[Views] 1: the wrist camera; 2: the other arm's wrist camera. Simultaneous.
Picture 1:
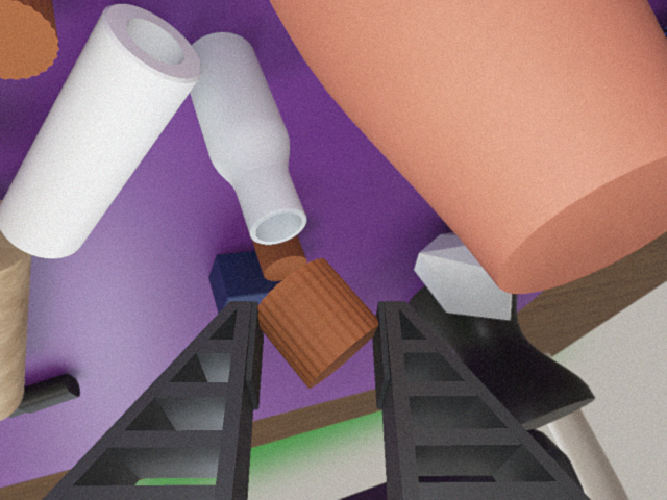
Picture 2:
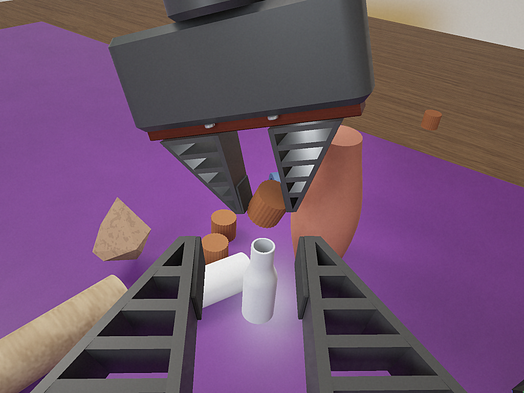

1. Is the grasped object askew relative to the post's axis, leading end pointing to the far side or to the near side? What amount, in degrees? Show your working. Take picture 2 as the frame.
Leading end at [263, 213]
10 mm back along its center line: [269, 203]
If it were straight, that would be at [264, 199]
The difference has a component of 2.3 px to the near side
At about 1.09 px/mm, that's 2.3 / 1.09 = 2.1 mm
Its rear end leans asin(2.1 / 10) = 12° that way, so its leading end points to the far side
So: Far side, 12 deg
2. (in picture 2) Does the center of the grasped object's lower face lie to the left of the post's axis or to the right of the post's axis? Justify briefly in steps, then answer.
Leading end at [263, 213], post at [263, 245]
Gap along the axis ≈ 19.4 mm
Pushed straight on, it lands at [261, 238]
Its miss has a component of 2.7 px left
Scale that way ≈ 1.68 px/mm
Offset = 2.7 / 1.68 = 1.6 mm
So: Left
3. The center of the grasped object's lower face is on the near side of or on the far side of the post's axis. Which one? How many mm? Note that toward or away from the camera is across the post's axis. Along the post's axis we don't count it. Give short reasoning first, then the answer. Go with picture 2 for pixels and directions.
Picture 2: leading end at [263, 213], post at [263, 245]
Picture 1: leading end at [290, 290], post at [279, 227]
Let g be the gap along the axis, d the offset away from picture 2's camera, and s the offset to the right in picture 2
s ≈ -1.6 mm
In picture 2 it looks 18.3 mm out along the axis: 0.73 g + 0.68 d = 18.3
In picture 1 it looks 13.4 mm out along the axis: 0.85 g - 0.52 d - 0.06 s = 13.4
Solving: g = 19.4 mm, d = 6.1 mm
So: Far side, 6.1 mm
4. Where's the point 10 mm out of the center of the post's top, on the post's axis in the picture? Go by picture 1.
[291, 262]
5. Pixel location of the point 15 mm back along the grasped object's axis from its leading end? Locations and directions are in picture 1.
[335, 343]
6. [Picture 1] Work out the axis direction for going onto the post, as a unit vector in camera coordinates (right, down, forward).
[-0.34, -0.82, 0.46]
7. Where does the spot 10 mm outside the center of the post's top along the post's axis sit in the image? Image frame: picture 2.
[264, 232]
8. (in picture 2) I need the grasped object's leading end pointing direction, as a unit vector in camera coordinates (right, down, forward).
[-0.36, 0.59, 0.72]
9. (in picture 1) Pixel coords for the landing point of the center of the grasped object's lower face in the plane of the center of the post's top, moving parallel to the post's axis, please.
[265, 218]
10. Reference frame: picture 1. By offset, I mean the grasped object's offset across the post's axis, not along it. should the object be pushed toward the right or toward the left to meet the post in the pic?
toward the right
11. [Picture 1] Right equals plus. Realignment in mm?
2.4 mm
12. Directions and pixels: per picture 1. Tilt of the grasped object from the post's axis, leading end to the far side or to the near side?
Near side
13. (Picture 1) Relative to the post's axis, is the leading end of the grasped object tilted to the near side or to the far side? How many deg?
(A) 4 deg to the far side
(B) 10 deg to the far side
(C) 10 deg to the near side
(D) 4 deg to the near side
C
